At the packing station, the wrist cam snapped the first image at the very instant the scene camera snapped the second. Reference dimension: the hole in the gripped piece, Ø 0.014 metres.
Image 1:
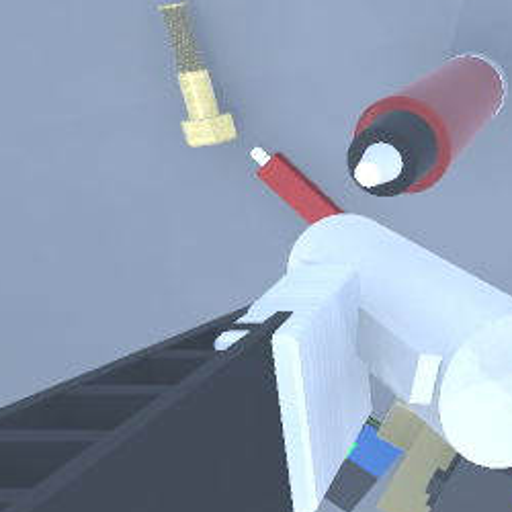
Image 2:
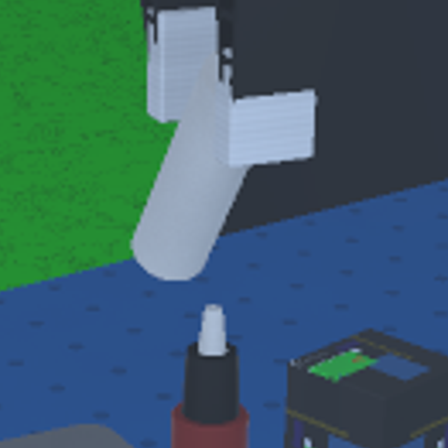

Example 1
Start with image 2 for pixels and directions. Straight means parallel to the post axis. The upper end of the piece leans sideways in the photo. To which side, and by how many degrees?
Right, 15°

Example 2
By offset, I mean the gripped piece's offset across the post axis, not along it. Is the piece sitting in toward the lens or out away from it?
in

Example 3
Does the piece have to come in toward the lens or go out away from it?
out

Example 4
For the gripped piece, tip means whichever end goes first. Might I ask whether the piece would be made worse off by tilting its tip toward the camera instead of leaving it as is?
No

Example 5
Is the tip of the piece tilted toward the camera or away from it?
away

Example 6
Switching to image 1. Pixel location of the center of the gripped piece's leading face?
(344, 269)

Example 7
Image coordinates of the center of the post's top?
(367, 174)

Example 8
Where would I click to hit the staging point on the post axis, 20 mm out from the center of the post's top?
(333, 202)

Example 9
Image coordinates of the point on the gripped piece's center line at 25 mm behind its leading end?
(404, 312)

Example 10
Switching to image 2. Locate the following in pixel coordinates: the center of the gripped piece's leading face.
(168, 251)

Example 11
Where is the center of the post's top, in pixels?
(213, 308)

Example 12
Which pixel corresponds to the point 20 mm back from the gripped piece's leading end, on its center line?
(192, 195)

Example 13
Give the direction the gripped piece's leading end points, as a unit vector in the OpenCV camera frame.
[-0.22, 0.58, 0.78]

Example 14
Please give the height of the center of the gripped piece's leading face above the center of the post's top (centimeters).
1.53 cm

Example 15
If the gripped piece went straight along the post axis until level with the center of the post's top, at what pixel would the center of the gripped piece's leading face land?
(167, 314)

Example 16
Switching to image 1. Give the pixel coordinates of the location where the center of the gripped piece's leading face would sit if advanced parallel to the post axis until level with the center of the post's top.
(369, 242)
